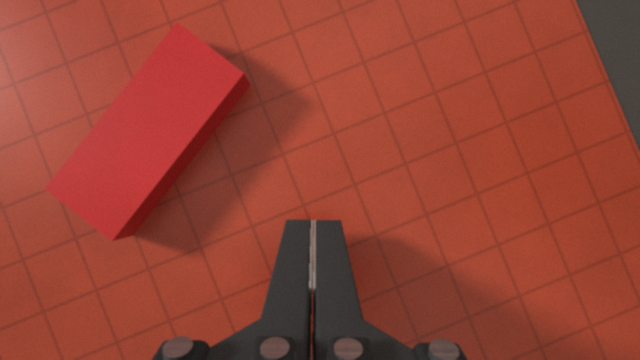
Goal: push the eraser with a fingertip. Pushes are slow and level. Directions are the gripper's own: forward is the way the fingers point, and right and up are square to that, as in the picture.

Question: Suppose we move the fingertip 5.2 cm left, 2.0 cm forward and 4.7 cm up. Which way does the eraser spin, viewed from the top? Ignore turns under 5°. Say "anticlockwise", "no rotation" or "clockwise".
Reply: anticlockwise

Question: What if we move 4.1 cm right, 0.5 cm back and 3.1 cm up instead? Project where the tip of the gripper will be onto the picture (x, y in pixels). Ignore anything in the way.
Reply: [480, 159]

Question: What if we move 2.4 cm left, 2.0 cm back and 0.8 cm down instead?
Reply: [214, 327]
